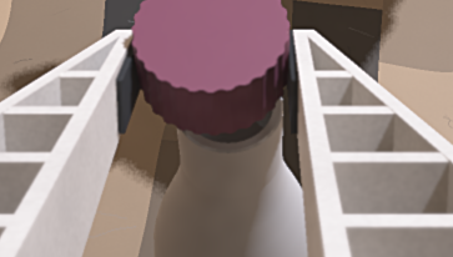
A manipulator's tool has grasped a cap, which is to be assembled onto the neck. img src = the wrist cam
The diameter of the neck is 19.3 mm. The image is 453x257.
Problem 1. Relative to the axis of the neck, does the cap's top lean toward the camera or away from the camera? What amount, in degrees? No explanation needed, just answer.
0 degrees
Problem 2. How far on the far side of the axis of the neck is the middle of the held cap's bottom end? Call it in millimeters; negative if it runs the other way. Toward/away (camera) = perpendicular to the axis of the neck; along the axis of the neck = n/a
0.0
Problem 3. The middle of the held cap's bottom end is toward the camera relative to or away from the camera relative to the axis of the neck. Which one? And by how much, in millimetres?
0.0 mm
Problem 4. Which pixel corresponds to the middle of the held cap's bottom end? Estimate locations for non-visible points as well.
(214, 71)
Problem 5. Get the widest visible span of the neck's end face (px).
108
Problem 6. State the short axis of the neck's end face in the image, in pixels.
89
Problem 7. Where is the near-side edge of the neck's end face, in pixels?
(231, 151)
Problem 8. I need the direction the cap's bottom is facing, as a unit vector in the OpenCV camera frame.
[0.01, 0.68, 0.73]
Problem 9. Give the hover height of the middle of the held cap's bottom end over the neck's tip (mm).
10.1
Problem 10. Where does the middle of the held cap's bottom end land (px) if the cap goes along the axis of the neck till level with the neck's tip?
(216, 105)
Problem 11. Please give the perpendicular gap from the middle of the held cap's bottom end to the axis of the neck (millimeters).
2.3
